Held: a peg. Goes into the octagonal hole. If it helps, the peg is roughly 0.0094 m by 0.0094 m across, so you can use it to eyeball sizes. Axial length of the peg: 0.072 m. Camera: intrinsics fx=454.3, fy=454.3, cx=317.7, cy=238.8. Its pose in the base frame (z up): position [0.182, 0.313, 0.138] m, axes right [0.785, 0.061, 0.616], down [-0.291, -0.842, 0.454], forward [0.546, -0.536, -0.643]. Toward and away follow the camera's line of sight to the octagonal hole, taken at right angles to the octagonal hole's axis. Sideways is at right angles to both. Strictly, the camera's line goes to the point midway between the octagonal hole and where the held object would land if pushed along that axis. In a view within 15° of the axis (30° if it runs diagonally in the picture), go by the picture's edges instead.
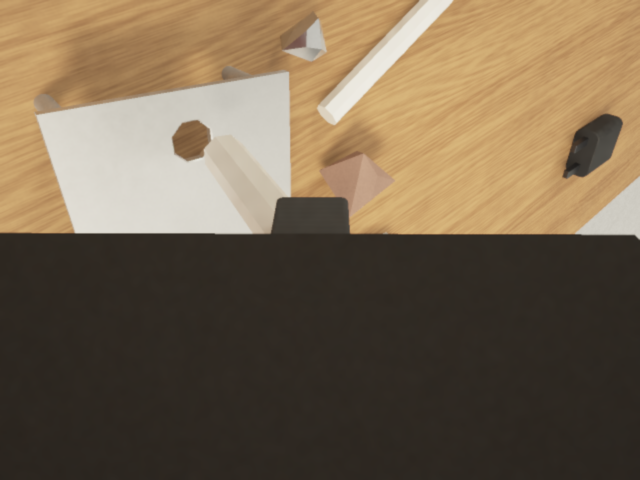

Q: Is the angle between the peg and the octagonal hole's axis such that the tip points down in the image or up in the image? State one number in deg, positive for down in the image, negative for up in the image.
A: -10

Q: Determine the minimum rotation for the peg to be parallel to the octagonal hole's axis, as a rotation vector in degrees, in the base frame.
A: [-5, 9, 0]

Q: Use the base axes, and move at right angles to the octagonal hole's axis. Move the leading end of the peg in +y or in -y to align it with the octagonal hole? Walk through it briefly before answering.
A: Move down in the image ≈ 1.9 mm, along [-0.68, -0.74, 0.00]
Move away from the camera ≈ 2.1 mm, along [0.74, -0.68, 0.00]
y: 1.9 × -0.74 + 2.1 × -0.68 = -2.8 mm
Answer: -y

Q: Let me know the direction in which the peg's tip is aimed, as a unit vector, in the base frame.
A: [0.15, 0.09, -0.98]

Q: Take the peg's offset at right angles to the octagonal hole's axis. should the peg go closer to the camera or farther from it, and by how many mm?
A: farther from the camera, 2.1 mm

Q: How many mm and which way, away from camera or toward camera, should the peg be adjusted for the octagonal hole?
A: 2.1 mm away from the camera.

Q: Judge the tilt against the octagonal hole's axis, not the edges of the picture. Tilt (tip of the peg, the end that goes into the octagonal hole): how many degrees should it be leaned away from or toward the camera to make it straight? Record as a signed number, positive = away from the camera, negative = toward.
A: -3°

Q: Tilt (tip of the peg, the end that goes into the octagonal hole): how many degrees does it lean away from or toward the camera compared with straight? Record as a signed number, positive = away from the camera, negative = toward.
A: 3°
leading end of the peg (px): [223, 153]
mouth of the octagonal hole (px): [193, 141]
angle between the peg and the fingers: 30 deg
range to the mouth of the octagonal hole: 13.0 cm
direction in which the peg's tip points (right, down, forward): [-0.48, -0.57, 0.67]

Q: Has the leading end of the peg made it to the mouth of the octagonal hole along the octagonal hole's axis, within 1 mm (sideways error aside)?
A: no
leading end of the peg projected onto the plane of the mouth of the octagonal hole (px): [191, 131]
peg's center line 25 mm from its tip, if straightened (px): [282, 194]
